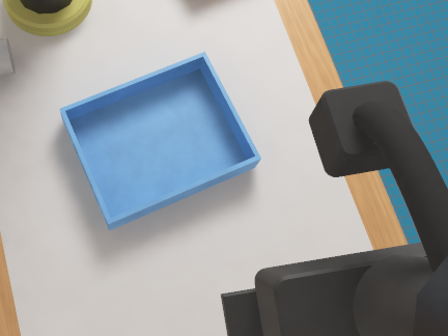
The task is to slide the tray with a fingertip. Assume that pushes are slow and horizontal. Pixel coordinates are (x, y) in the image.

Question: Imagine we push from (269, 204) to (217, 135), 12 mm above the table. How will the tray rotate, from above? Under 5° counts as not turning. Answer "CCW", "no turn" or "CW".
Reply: CCW
